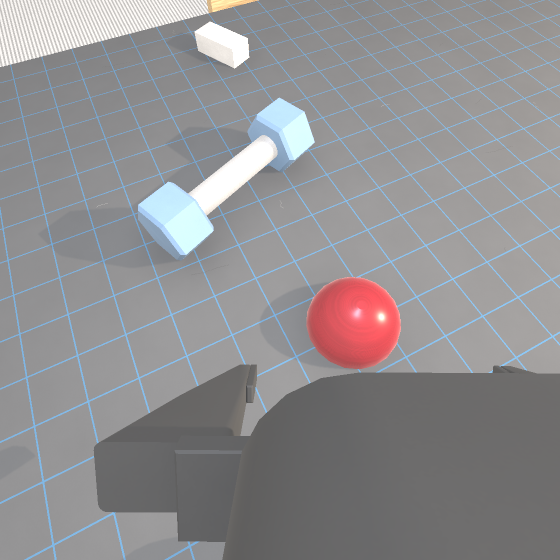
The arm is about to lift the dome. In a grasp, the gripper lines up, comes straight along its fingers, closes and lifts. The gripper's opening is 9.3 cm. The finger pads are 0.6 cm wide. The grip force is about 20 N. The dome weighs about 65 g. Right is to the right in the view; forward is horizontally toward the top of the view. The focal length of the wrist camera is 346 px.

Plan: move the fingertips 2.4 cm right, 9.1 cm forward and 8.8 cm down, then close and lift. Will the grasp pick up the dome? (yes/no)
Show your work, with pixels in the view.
Open fingertips: (300, 273) and (425, 273)
Their height above the table: 3.9 cm
Way in: clear.
Between the pads: nothing. They close 0.7 cm to the side of it.
Answer: no

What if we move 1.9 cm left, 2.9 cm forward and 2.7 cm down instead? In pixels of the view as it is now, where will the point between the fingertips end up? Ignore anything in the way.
(317, 325)

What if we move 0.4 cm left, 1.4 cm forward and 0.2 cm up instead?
(360, 337)

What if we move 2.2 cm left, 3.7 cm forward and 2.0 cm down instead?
(311, 304)

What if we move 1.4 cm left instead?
(339, 373)
